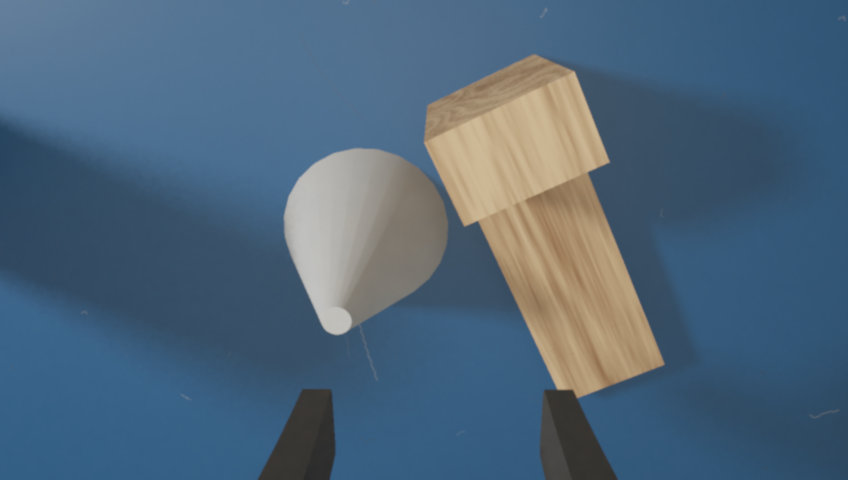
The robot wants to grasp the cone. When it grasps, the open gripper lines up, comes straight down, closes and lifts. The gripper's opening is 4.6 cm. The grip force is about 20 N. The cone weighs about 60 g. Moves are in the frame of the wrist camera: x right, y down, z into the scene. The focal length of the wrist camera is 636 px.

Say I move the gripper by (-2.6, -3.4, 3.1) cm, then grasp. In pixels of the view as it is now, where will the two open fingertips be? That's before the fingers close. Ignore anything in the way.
(254, 261) and (423, 261)

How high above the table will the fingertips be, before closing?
4.9 cm

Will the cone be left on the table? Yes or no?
No

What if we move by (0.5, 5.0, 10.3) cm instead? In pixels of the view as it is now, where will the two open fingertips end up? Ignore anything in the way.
(385, 473) and (505, 473)

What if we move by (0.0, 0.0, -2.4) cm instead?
(315, 457) and (566, 458)
